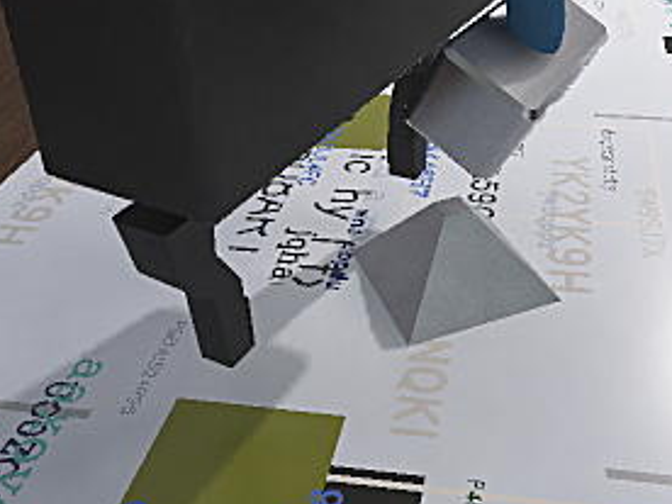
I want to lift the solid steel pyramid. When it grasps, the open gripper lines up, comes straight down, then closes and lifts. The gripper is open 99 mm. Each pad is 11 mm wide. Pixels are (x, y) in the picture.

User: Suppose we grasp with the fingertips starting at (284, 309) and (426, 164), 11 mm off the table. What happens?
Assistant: The fingers miss it, and close on air.
